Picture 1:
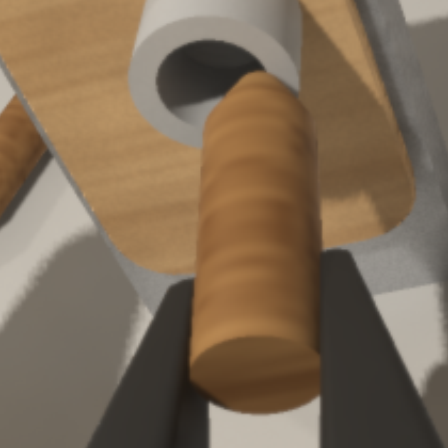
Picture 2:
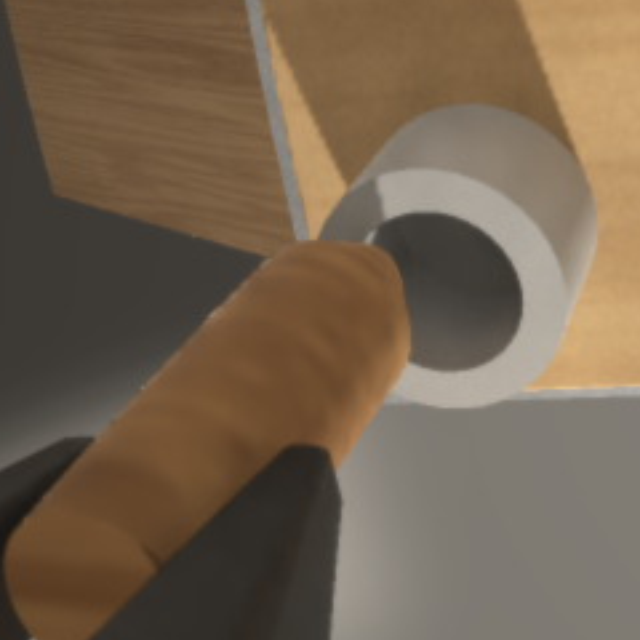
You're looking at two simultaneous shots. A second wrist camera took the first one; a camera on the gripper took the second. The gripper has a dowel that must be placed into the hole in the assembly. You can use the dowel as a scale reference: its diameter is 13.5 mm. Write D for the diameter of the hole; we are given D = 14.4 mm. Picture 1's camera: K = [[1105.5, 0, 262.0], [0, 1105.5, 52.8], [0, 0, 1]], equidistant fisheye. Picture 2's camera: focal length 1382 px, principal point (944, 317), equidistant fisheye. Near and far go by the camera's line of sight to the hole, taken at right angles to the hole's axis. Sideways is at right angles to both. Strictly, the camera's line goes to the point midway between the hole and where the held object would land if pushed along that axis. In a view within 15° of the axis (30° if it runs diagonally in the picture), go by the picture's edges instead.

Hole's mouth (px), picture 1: (213, 86)
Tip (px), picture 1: (260, 90)
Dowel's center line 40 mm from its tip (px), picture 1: (259, 353)
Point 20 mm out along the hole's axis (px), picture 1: (196, 199)
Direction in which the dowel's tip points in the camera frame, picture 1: [0.00, -0.62, 0.78]
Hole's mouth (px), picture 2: (436, 293)
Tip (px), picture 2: (366, 276)
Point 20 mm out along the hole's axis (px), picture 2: (358, 434)
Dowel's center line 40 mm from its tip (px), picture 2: (126, 583)
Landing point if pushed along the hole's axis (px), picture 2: (367, 275)
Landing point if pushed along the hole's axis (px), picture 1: (260, 88)
